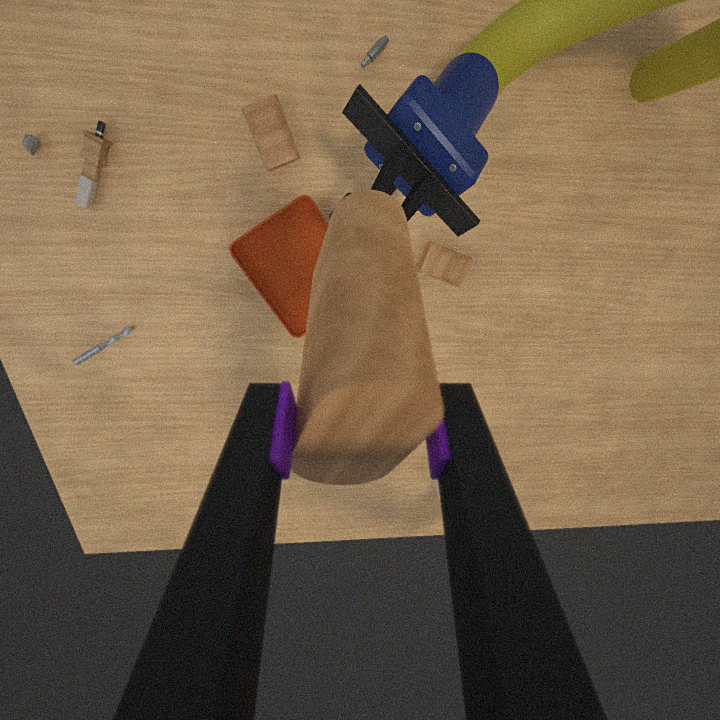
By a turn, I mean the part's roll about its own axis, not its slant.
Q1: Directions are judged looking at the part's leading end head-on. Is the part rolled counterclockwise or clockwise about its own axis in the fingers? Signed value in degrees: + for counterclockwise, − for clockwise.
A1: 20

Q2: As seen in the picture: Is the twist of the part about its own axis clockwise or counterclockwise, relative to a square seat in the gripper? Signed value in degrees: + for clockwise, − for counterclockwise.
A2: 20

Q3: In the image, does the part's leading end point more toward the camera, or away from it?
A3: away
